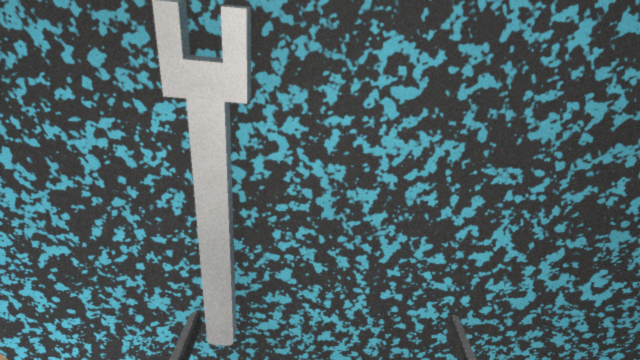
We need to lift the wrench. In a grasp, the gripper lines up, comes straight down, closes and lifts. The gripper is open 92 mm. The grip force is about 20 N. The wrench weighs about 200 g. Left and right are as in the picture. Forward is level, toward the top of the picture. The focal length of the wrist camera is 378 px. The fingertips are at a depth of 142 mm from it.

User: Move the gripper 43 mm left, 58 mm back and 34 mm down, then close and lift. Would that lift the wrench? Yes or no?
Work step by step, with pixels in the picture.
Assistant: Open fingertips: (154, 342) and (328, 344)
Their height above the table: 17 mm
Way in: clear.
Between the pads: nothing. They close 8 mm short of it.
Answer: No
